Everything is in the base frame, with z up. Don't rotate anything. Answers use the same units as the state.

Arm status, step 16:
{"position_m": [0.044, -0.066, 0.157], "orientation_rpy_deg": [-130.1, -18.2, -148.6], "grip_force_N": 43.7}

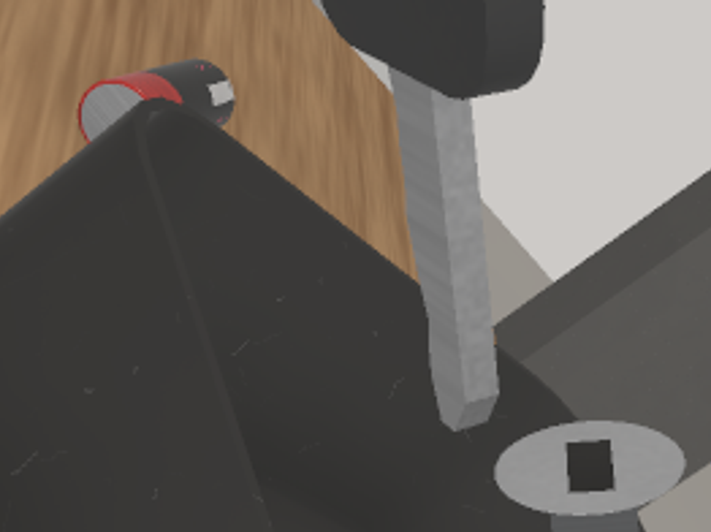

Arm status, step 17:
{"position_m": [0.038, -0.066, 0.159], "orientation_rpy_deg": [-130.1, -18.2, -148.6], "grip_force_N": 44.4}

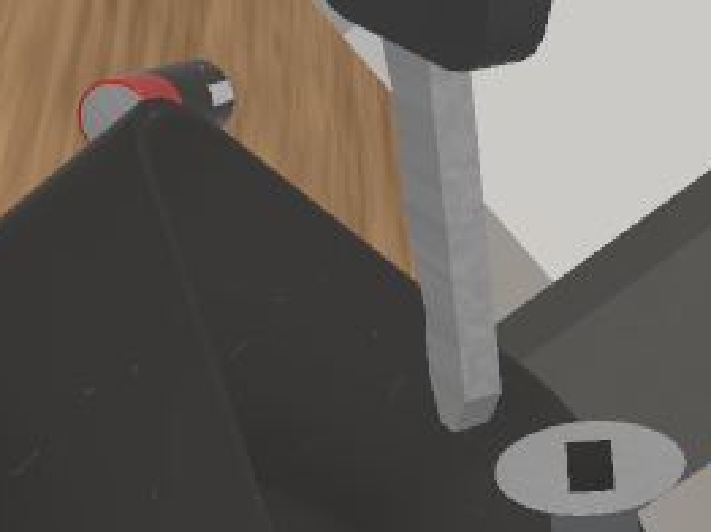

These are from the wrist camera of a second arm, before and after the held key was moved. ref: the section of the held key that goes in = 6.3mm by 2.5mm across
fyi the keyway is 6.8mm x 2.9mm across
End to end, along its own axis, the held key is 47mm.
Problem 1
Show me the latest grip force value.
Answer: 44.4 N
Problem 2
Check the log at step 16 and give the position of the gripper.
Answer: [0.044, -0.066, 0.157]
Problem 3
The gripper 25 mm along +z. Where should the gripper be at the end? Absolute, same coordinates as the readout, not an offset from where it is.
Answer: [0.038, -0.066, 0.184]
